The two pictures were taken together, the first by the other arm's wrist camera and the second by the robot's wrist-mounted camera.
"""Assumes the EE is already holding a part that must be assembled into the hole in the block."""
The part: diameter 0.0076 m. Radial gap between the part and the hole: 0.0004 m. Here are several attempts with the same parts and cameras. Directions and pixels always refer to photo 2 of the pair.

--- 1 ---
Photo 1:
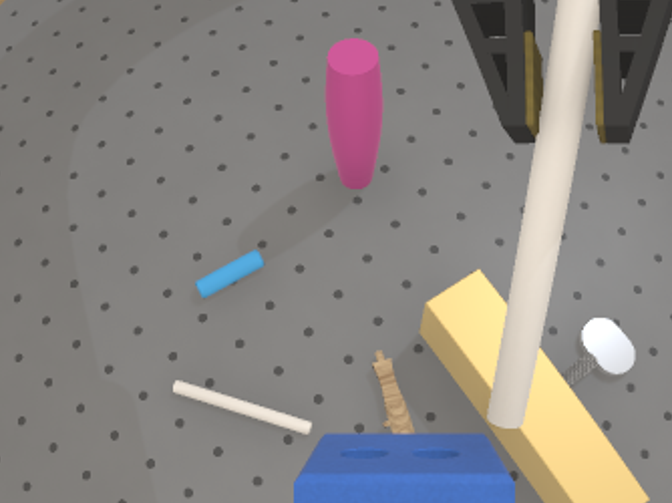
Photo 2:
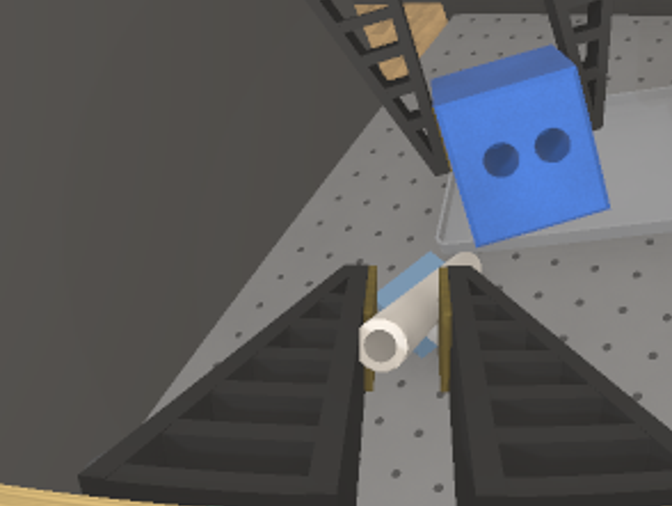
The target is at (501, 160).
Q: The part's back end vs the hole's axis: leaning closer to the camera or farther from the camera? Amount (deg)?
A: 18.7° closer

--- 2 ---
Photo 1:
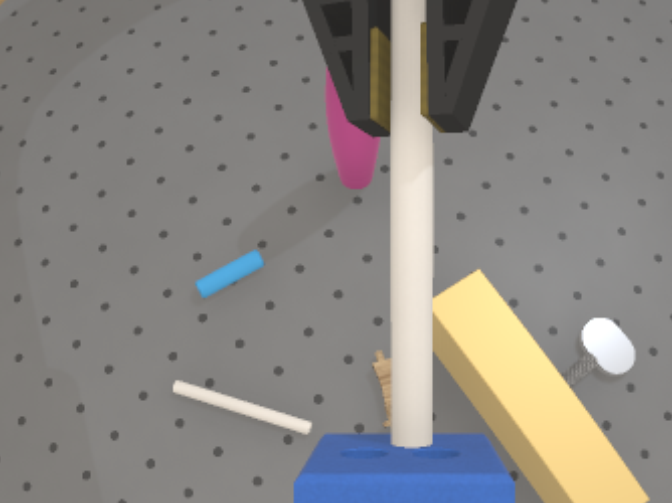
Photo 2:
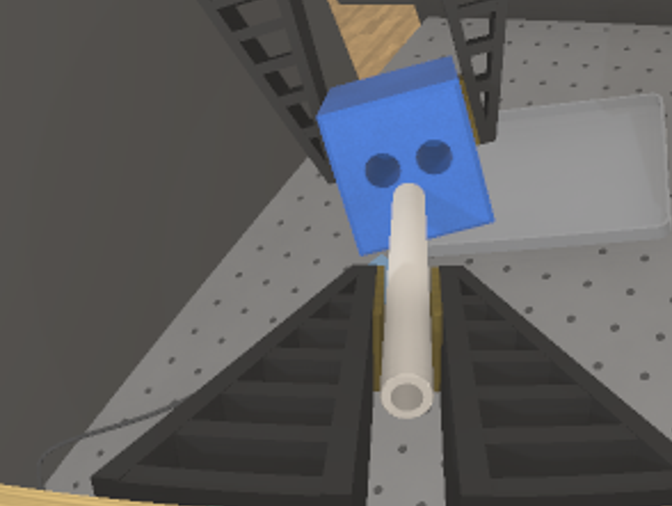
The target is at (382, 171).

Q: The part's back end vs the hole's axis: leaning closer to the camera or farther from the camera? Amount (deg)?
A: 0.0°

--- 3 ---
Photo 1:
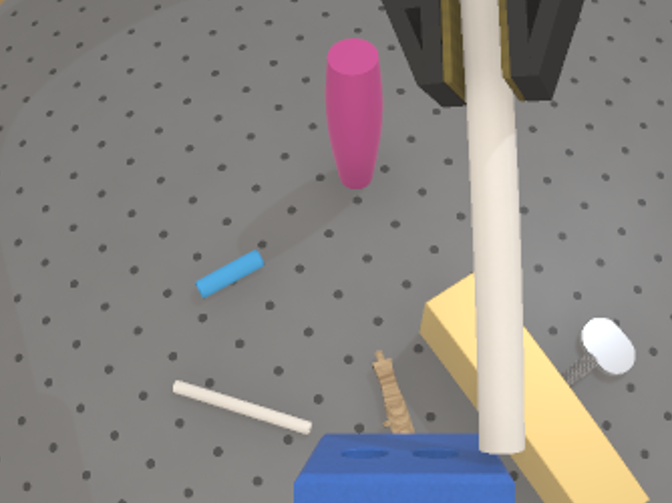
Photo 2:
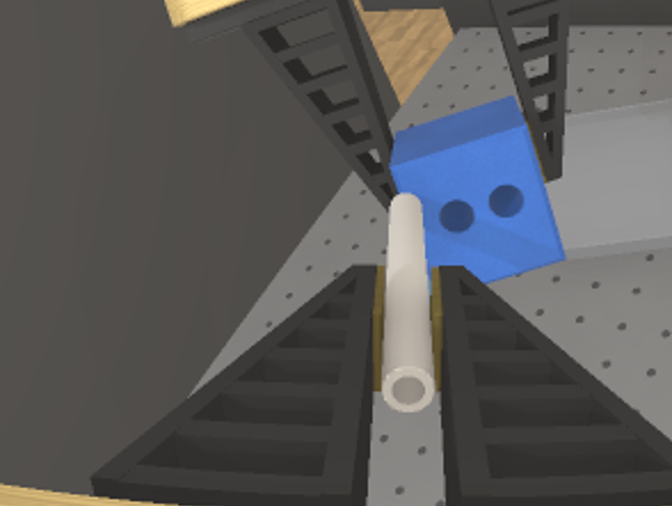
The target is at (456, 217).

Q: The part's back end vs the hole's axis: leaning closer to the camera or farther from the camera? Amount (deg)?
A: 2.4° closer
